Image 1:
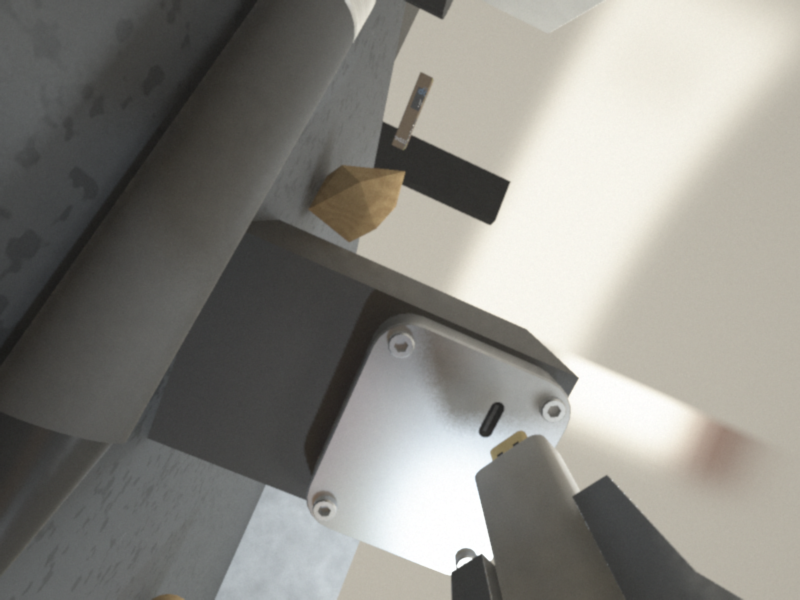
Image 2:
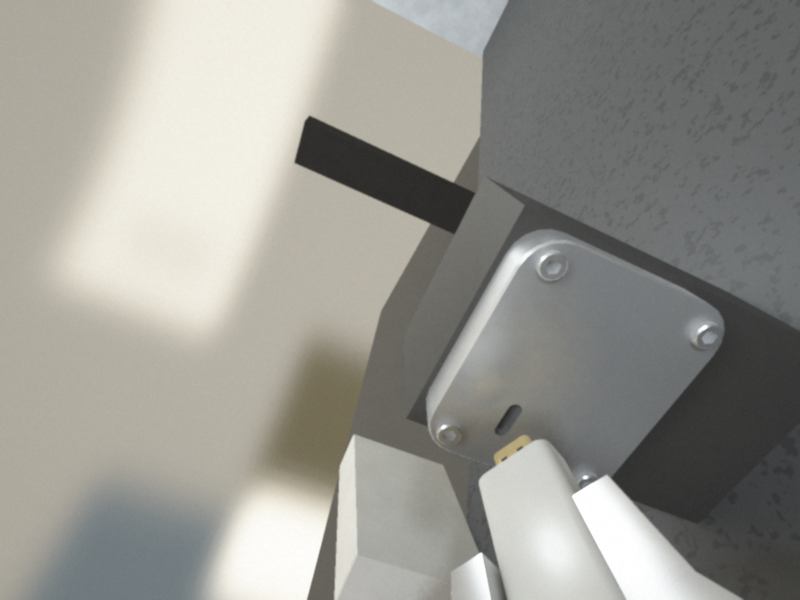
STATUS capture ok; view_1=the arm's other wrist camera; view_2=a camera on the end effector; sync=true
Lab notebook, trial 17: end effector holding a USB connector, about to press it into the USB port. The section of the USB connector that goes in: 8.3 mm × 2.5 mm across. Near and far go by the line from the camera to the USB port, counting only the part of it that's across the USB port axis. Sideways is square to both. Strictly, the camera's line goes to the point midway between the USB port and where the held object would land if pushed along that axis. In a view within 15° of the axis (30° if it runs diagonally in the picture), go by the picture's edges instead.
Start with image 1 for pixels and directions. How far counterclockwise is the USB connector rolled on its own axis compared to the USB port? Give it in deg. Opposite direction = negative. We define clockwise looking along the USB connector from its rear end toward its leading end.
-26
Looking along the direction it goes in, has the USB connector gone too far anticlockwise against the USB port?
No
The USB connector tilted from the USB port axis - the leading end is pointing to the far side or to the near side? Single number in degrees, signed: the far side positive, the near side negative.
-5
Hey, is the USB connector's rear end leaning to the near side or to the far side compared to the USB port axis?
far side
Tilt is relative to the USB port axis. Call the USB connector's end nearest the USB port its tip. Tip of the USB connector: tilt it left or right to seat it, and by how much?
Left by 2°
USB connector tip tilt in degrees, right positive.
2
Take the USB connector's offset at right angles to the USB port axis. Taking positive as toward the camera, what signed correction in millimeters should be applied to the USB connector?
+1 mm
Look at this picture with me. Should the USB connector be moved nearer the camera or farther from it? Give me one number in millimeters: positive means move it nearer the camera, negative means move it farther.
+1 mm
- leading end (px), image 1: [507, 443]
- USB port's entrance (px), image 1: [491, 419]
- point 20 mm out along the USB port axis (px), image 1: [515, 474]
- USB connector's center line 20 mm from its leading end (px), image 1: [538, 523]
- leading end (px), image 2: [511, 447]
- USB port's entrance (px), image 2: [508, 420]
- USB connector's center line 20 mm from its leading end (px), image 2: [543, 528]
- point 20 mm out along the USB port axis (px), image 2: [534, 494]
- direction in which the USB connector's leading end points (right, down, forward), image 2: [0.00, -0.30, 0.95]
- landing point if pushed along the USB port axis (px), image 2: [501, 418]
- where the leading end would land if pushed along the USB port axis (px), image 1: [497, 421]
